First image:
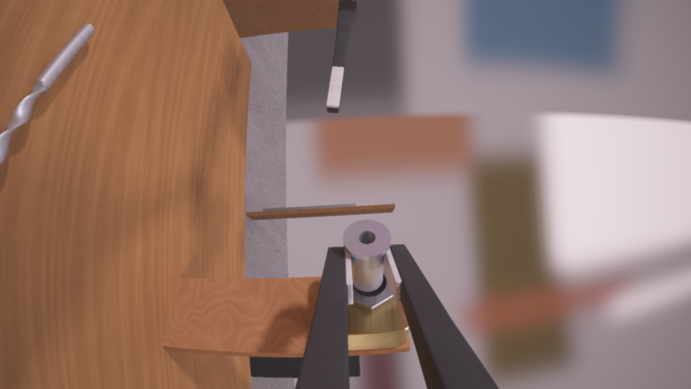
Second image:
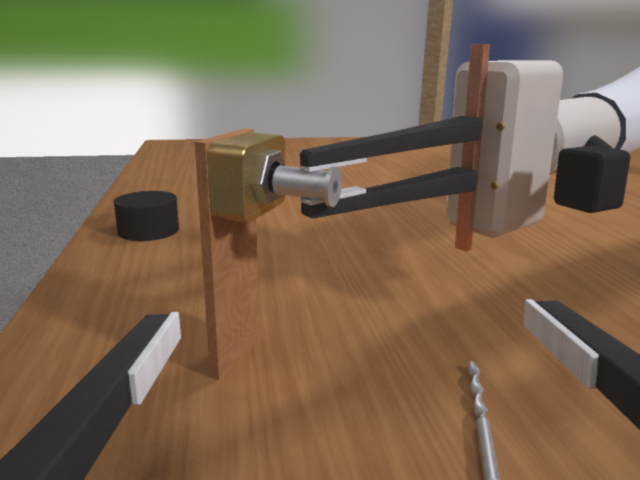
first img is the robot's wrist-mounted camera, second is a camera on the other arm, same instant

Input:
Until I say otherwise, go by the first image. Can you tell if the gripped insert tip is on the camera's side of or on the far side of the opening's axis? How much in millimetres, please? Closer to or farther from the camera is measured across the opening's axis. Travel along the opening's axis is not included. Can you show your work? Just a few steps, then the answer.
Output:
The first image: tip at (367, 278), opening at (369, 281)
The second image: tip at (279, 179), opening at (275, 177)
Let g be the gap along the axis, d the offset away from the first image's camera, and s the offset to the right in the first image
s ≈ -0.9 mm
In the first image it looks 1.5 mm out along the axis: 0.54 g + 0.84 d = 1.5
In the second image it looks 2.0 mm out along the axis: 0.89 g - 0.44 d - 0.09 s = 2.0
Solving: g = 2.3 mm, d = 0.3 mm
Answer: 0.3 mm to the far side
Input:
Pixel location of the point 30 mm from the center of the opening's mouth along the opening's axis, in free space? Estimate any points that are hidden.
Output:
(369, 239)
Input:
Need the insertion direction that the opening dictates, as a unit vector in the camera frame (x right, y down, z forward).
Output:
[0.05, 0.73, 0.68]
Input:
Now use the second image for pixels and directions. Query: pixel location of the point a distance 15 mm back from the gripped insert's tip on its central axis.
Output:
(308, 183)
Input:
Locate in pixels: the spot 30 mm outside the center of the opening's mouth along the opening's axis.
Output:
(334, 184)
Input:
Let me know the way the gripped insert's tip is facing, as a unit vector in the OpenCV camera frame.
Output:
[-0.92, -0.15, 0.35]
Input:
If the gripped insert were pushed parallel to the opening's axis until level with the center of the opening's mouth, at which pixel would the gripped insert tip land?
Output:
(274, 179)
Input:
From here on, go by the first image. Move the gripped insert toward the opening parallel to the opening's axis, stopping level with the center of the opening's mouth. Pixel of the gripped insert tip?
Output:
(367, 281)
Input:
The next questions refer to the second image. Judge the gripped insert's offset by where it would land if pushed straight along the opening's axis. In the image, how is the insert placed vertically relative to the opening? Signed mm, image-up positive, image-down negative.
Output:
-0.9 mm
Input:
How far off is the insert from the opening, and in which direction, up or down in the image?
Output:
0.9 mm down
